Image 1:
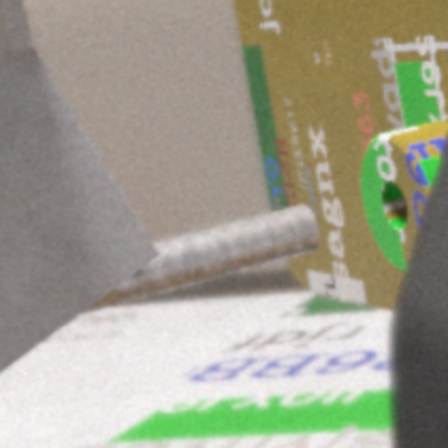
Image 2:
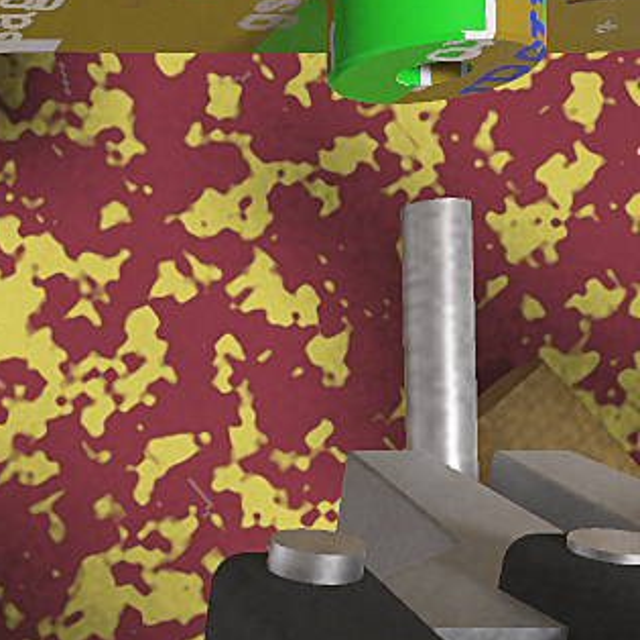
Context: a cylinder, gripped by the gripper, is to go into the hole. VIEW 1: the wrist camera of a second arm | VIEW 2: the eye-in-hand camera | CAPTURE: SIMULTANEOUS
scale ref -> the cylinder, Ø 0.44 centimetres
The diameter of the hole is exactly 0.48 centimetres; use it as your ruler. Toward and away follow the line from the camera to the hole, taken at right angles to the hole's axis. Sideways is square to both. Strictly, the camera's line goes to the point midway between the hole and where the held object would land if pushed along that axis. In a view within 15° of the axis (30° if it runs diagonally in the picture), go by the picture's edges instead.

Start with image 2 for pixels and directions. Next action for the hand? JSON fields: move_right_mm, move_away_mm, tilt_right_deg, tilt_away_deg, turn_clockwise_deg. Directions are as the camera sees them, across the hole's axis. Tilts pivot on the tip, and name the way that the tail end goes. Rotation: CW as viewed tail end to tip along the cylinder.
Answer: {"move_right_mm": 0.1, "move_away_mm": 0.1, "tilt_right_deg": 0, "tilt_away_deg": 0, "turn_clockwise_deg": 0}
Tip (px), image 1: (307, 228)
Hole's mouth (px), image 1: (394, 205)
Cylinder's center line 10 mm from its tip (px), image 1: (208, 254)
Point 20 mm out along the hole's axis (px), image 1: (201, 256)
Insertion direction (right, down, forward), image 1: [0.83, -0.18, 0.53]
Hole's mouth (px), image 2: (434, 73)
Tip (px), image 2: (435, 207)
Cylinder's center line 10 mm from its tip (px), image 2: (439, 351)
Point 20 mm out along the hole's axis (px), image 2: (439, 361)
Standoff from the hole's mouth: 9.3 mm
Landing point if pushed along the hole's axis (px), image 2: (433, 73)
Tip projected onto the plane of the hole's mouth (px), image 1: (394, 204)
